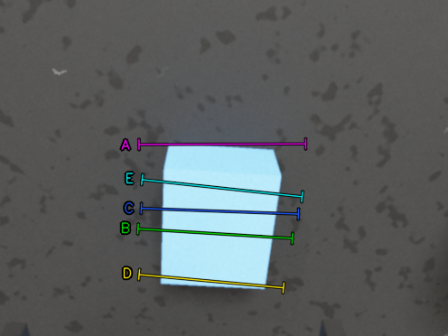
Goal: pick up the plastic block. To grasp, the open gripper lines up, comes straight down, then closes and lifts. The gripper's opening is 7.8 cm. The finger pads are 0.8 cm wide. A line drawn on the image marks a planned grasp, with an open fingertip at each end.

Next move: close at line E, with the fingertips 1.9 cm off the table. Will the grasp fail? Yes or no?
No
